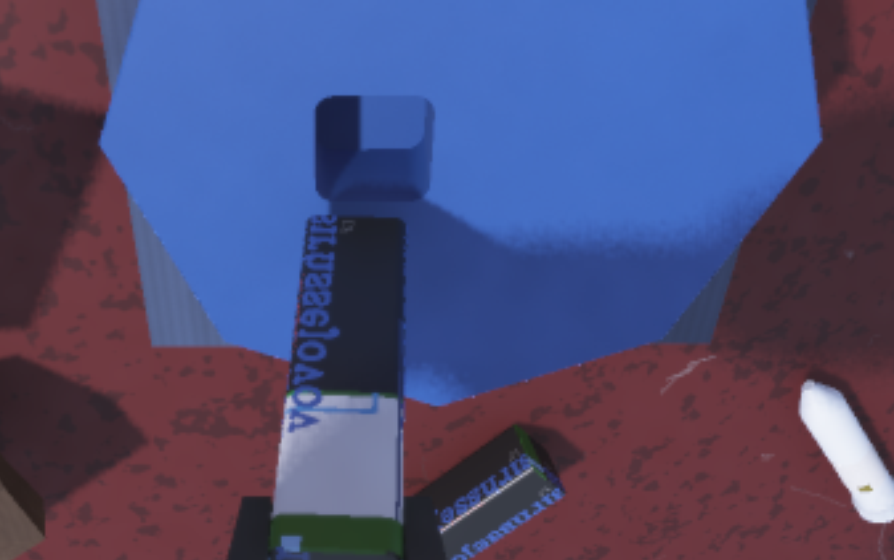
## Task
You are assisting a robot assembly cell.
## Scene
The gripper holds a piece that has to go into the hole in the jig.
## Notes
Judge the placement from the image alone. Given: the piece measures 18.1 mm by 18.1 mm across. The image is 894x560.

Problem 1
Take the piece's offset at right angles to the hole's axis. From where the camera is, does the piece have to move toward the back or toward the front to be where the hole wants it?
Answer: front

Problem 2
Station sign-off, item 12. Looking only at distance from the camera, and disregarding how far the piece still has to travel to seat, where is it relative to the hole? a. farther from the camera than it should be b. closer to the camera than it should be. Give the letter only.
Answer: a

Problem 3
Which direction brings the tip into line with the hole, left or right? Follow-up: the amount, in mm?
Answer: right, 3.9 mm

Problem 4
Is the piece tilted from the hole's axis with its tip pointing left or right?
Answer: right

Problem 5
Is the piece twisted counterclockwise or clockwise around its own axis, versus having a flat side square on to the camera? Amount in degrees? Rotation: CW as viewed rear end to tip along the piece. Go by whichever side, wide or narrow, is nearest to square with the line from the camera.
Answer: counterclockwise, 2°

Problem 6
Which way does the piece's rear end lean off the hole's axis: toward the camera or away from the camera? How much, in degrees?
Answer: away, 3°

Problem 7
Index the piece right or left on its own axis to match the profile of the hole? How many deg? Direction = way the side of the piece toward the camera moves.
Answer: 0°
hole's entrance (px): x=373, y=150
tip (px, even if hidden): x=355, y=255
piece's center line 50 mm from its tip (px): x=342, y=461
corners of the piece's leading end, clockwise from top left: x=308, y=215, x=404, y=218, x=400, y=293, x=309, y=290
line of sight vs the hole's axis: 30°
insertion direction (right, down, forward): [0.00, -0.72, 0.70]
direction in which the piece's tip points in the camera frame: [0.05, -0.75, 0.66]
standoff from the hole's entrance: 8.8 mm
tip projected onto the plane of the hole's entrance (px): x=354, y=228
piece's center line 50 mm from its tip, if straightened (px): x=360, y=449
